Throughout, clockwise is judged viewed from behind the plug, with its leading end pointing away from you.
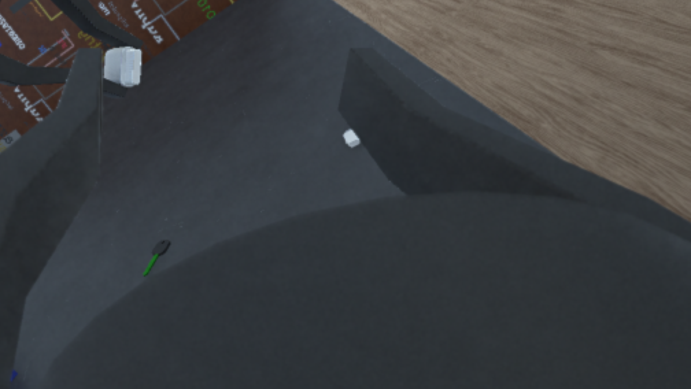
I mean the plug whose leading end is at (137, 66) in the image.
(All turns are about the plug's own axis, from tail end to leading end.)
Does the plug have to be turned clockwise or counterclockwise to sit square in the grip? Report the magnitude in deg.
Counterclockwise, 17°
